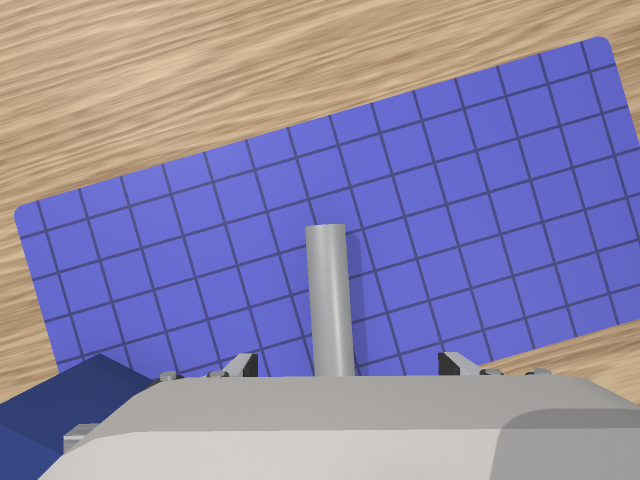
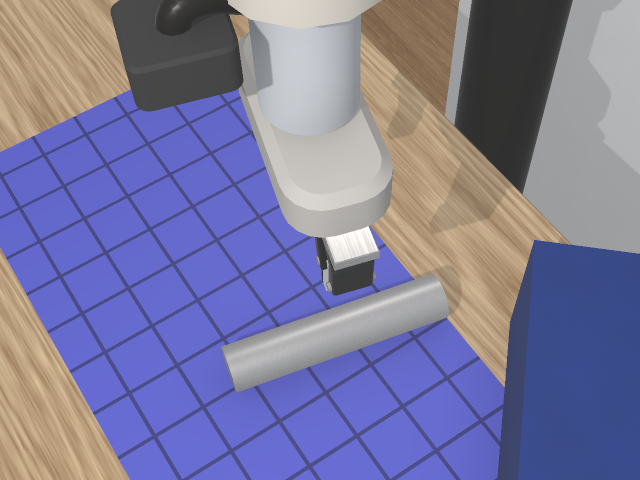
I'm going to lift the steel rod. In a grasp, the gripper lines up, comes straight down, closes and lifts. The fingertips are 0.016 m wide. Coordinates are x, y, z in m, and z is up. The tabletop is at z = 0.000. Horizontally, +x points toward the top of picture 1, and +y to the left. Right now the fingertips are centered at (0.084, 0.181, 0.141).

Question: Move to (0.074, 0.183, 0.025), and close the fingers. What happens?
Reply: It slips out of the fingers as they lift.

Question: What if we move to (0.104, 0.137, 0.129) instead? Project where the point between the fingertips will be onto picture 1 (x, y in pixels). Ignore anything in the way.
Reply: (448, 316)

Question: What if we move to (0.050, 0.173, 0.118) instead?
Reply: (361, 428)

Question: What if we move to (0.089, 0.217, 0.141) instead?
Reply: (256, 362)

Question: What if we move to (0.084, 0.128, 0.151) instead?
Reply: (496, 382)

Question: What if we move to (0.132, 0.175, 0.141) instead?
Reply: (363, 251)

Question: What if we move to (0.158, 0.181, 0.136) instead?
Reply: (347, 185)

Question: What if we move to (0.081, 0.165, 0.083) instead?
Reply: (369, 340)

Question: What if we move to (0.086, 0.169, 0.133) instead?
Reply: (376, 361)
